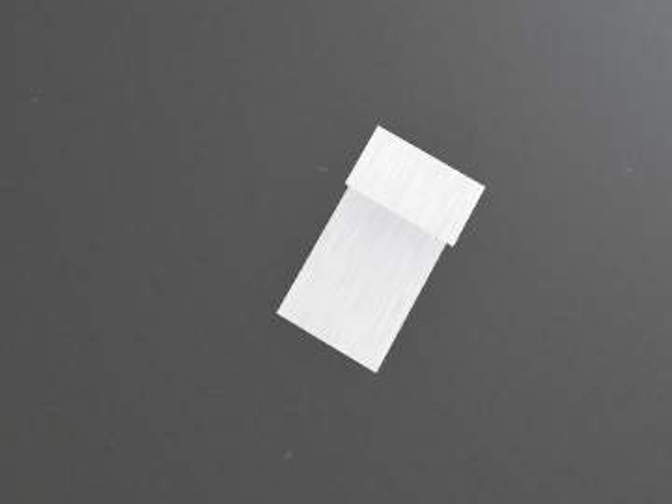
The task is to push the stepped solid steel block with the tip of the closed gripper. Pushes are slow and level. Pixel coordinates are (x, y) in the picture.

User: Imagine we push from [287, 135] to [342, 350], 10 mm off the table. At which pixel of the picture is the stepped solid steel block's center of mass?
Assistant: [393, 221]

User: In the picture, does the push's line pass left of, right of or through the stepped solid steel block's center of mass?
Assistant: Left of it

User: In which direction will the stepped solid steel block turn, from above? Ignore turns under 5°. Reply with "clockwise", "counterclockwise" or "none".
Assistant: counterclockwise
